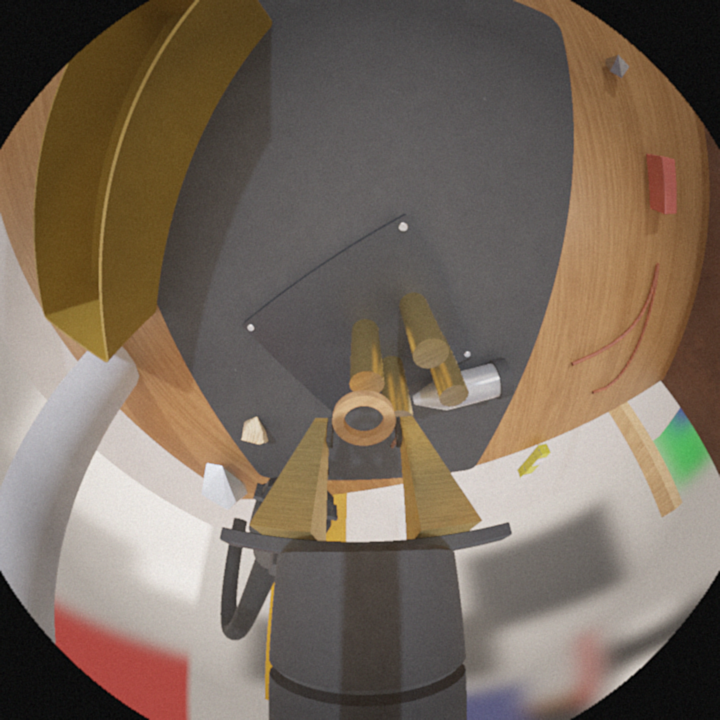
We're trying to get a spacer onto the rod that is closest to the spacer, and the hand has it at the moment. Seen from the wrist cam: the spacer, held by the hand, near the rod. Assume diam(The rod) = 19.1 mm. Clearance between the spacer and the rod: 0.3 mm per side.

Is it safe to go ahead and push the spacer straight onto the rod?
No. Tilt the spacer's back end 15° further from the camera, pivoting on its leading end. Move the spacer 2.1 mm to the right and 1.8 mm nearer to the camera. Then push it straight on.
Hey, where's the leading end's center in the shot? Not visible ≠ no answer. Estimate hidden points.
(363, 415)
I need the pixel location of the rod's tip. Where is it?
(367, 384)
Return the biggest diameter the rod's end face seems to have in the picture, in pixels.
35 px
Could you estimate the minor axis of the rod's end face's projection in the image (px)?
25 px
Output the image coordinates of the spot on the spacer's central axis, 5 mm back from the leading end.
(364, 422)
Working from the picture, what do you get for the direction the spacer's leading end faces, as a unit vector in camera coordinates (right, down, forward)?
[0.00, -0.41, 0.91]
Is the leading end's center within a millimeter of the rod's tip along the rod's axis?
no
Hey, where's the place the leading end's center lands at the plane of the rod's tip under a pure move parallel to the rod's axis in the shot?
(363, 386)
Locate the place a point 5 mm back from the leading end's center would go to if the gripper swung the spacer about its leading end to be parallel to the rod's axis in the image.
(364, 423)
